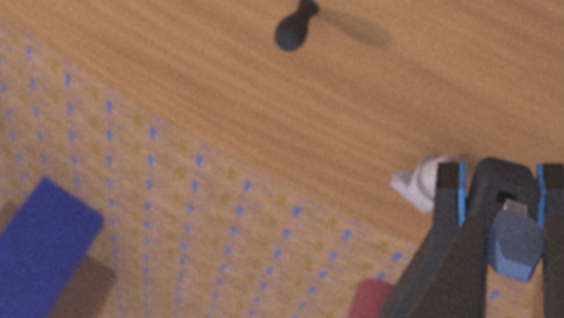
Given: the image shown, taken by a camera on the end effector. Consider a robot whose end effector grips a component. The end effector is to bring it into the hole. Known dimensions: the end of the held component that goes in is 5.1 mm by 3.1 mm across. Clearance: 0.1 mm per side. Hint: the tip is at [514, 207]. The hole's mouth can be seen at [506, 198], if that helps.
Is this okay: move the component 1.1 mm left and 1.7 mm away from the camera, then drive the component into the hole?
No. Tilt the component's tail end 6 deg right and 6 deg away from the camera, pivoting on its tip. Twist it 4 deg counterclockwise, as seen from its tail end. Then make that move, and push it straight in.
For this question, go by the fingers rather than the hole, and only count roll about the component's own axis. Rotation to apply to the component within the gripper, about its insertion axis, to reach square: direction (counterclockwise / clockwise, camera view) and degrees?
counterclockwise, 21°
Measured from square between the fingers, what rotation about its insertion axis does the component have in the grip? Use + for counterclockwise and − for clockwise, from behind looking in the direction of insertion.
-21°
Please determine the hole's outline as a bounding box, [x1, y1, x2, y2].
[494, 190, 518, 206]
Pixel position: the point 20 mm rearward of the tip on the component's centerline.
[514, 235]
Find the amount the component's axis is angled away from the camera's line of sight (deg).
17
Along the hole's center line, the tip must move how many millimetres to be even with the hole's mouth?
11.8 mm
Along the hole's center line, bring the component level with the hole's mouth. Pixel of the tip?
[508, 191]
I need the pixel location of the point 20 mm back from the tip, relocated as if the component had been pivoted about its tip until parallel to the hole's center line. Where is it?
[527, 241]
